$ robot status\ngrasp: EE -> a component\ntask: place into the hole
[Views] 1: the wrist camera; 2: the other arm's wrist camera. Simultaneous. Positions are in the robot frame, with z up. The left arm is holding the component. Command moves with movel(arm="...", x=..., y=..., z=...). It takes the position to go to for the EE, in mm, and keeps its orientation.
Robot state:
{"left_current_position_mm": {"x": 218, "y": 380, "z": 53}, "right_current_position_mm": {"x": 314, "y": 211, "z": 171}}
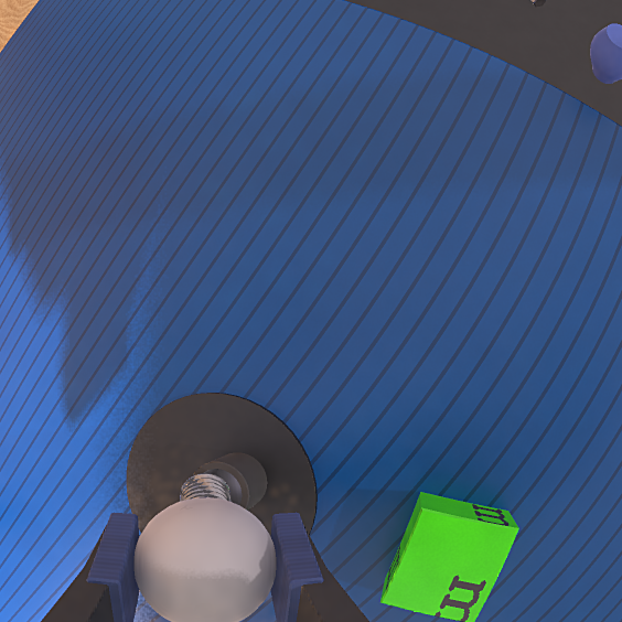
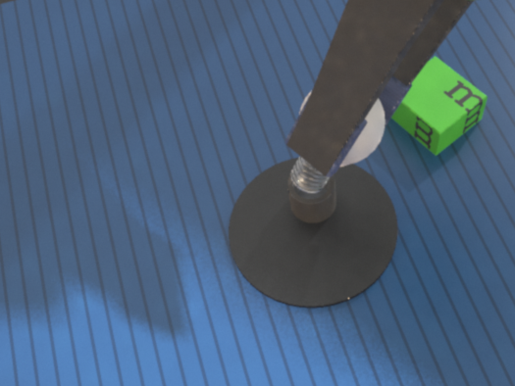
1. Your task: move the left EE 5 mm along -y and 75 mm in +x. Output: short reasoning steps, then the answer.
Now at {"x": 218, "y": 380, "z": 53}
Move by {"x": 75, "y": -5, "z": 0}
x: 218 + 75 = 293
y: 380 - 5 = 375
z: 53 + 0 = 53
So: movel(arm="left", x=293, y=375, z=53)

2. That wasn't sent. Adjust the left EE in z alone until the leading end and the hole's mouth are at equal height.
movel(arm="left", x=218, y=380, z=48)
